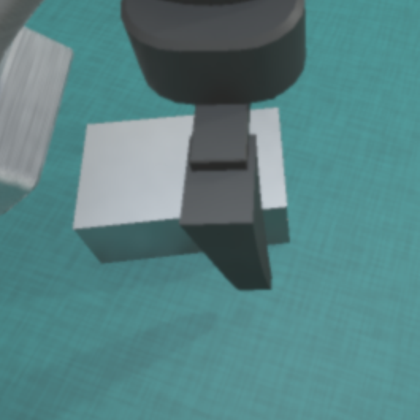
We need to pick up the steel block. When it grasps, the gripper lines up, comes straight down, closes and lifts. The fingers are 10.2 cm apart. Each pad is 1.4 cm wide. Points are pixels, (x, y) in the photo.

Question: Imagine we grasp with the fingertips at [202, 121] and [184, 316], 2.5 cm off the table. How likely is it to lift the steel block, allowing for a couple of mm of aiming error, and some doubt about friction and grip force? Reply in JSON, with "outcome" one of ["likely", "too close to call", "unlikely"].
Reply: {"outcome": "too close to call"}
